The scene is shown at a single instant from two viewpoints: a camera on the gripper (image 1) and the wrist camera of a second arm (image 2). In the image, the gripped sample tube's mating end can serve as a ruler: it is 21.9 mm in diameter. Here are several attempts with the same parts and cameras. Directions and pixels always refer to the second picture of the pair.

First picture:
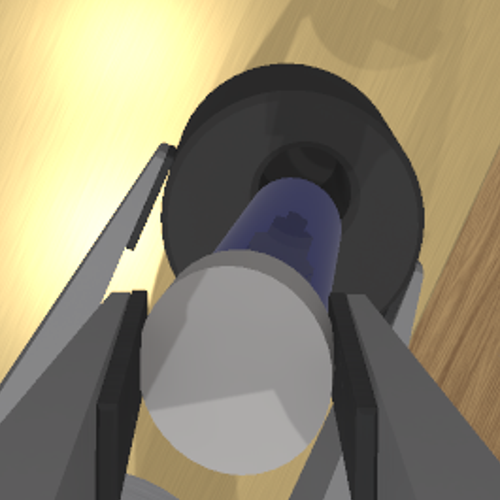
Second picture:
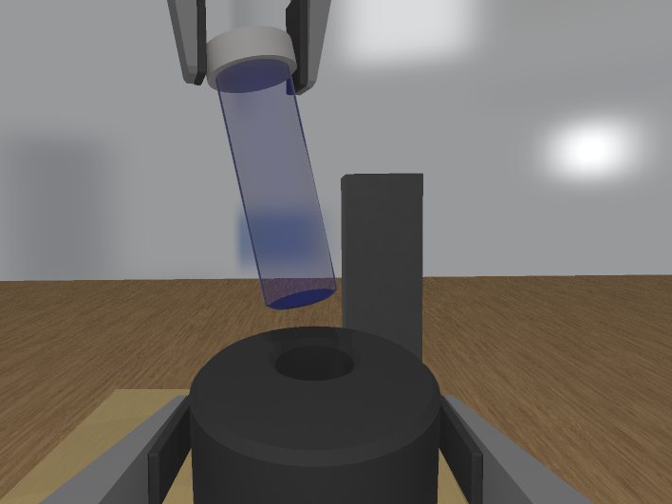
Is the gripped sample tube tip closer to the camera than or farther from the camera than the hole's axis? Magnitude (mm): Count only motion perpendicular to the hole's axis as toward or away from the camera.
closer, 1 mm

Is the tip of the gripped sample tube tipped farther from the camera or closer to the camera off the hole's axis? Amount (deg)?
closer, 5°
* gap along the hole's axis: 19 mm

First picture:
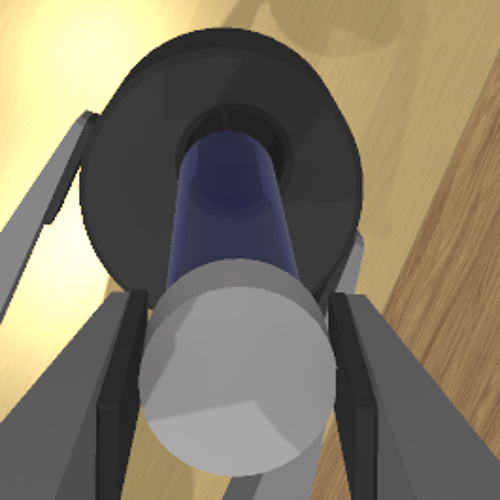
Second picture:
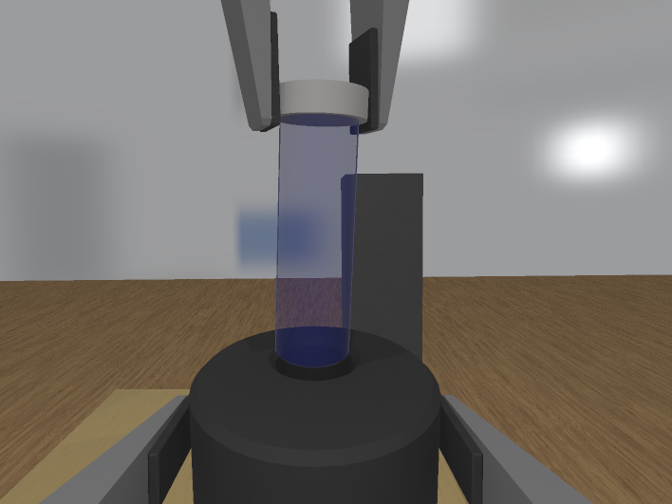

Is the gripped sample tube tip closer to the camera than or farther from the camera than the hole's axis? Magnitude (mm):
closer, 3 mm

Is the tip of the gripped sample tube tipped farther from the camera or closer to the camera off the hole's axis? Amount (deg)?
farther, 1°
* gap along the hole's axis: 3 mm

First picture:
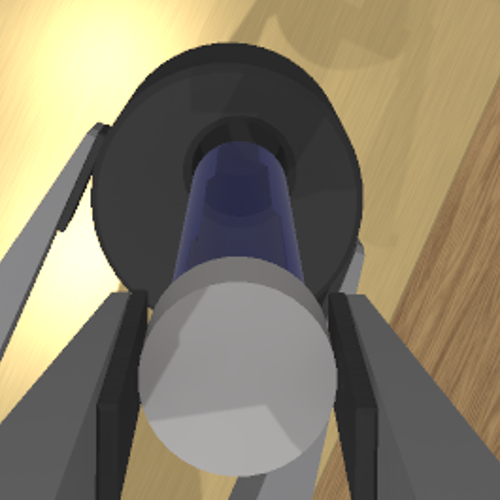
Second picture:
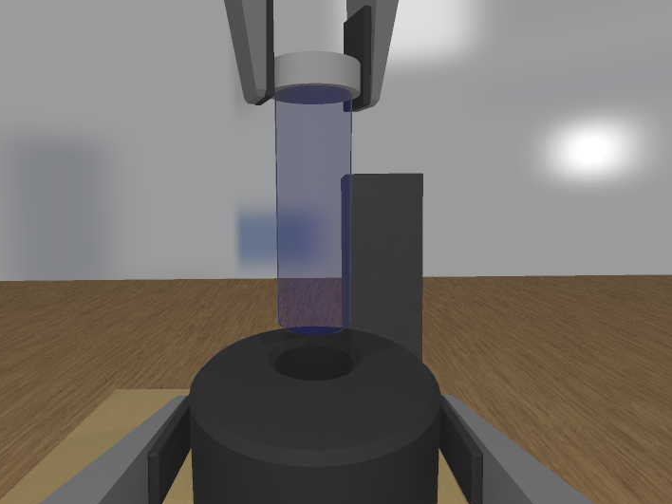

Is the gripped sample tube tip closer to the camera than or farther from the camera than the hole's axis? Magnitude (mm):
0 mm

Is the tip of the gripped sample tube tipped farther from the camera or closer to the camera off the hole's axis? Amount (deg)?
0°
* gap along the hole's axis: 11 mm
